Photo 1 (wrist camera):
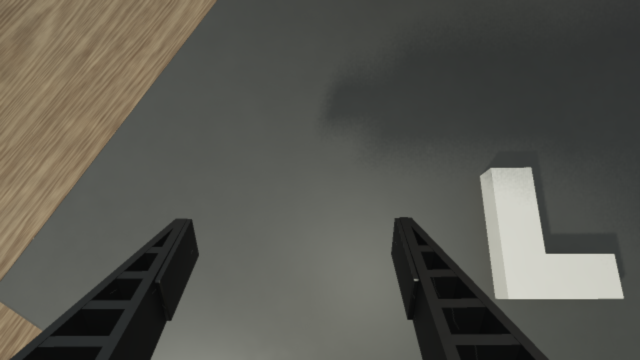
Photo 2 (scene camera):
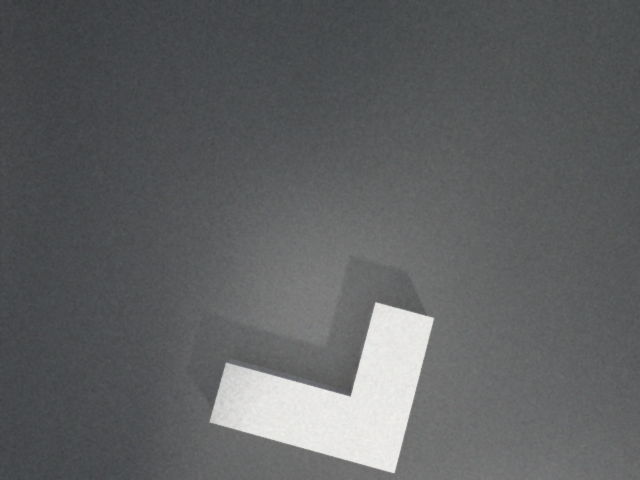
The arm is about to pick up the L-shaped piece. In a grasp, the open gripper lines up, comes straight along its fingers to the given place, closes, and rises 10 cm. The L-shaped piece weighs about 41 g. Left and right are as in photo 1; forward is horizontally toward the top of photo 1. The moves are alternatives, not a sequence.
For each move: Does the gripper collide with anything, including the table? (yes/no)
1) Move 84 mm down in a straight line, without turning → no
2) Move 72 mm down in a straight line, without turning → no
